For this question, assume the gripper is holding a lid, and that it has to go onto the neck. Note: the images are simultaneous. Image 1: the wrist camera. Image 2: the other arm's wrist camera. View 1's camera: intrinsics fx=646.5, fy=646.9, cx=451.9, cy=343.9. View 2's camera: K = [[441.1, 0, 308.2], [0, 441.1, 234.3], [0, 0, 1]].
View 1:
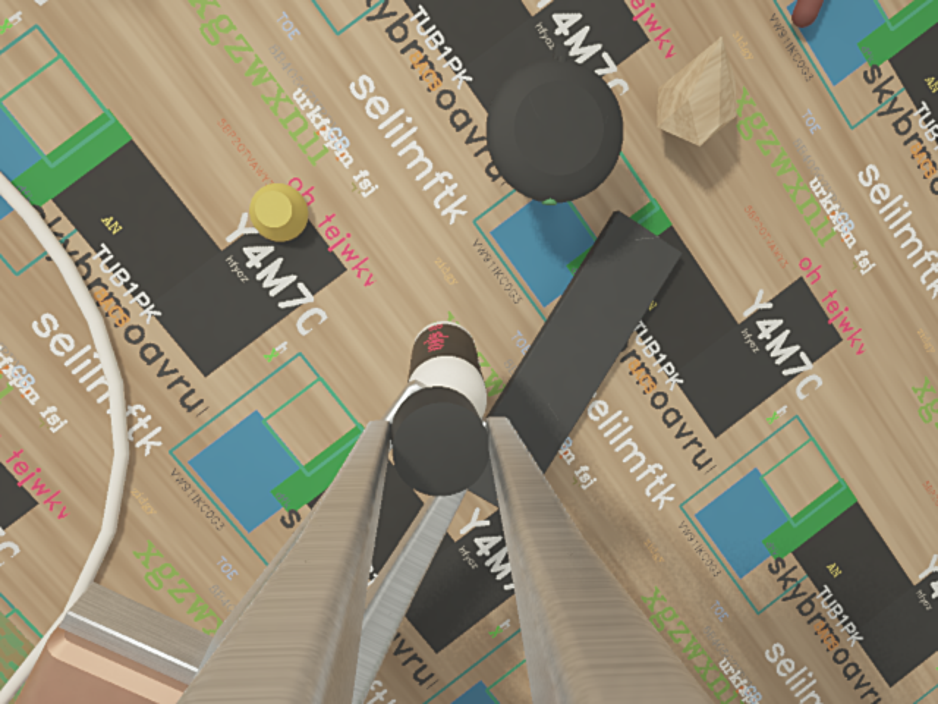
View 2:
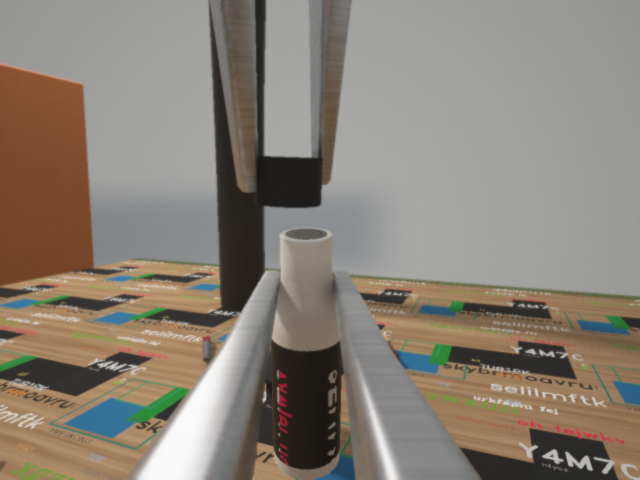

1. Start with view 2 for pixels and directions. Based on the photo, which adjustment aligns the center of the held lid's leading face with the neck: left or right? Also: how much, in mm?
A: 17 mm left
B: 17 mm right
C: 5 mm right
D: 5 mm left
C
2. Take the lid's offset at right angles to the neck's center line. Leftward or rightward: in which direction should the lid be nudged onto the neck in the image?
Rightward
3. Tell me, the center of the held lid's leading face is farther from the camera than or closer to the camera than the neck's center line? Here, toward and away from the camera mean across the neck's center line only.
farther
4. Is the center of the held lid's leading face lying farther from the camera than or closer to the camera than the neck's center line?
farther
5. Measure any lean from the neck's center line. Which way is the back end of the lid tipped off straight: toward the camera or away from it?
The back end is tipped away from the camera.
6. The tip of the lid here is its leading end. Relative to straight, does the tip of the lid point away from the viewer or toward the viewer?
toward
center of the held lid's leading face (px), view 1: x=435, y=428
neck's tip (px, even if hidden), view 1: x=448, y=438
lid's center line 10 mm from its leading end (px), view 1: x=439, y=443
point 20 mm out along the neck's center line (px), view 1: x=450, y=477
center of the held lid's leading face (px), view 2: x=288, y=204
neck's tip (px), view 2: x=306, y=233
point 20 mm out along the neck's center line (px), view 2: x=306, y=164
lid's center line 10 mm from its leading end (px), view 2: x=289, y=170
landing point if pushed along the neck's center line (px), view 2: x=288, y=230
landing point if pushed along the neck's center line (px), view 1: x=435, y=415
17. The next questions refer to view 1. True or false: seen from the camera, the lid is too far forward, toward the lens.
True
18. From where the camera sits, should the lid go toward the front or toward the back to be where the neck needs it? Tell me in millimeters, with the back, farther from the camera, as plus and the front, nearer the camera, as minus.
+6 mm
